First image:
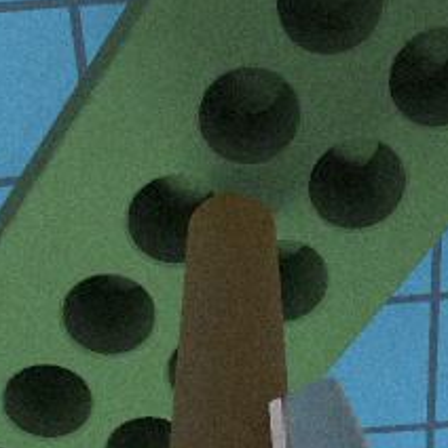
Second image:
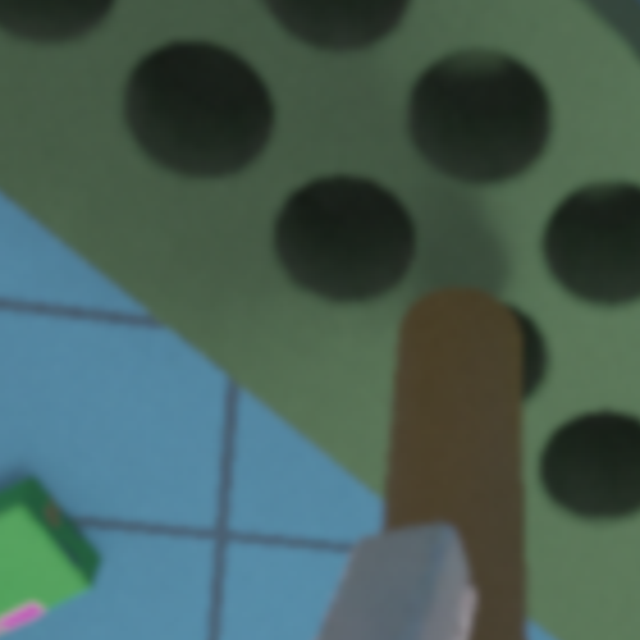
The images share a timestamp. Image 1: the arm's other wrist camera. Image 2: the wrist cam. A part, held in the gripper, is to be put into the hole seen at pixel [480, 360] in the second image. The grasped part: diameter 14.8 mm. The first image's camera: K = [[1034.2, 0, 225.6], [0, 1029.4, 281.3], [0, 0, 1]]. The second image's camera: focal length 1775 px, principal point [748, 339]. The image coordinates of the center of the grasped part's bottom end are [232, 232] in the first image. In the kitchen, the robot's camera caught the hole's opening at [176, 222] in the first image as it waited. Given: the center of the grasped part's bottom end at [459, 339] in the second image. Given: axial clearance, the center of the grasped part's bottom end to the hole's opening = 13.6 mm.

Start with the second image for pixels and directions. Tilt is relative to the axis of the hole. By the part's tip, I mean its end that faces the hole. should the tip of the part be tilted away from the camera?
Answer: yes
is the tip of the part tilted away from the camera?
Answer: no
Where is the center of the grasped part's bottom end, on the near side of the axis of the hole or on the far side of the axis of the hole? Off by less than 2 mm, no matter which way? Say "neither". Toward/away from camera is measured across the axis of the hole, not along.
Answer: Near side
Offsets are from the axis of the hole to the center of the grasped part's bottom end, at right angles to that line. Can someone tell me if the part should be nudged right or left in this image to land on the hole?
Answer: It should be nudged right.
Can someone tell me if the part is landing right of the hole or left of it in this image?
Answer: It's landing left of it.
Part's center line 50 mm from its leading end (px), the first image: [231, 411]
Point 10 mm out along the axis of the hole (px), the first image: [176, 246]
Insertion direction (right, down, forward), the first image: [-0.05, -0.47, 0.88]
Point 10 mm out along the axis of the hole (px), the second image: [478, 397]
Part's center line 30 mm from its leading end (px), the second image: [455, 483]
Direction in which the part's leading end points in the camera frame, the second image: [-0.12, -0.51, 0.85]
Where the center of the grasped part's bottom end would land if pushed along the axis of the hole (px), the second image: [462, 290]
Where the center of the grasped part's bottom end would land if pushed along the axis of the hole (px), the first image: [228, 200]
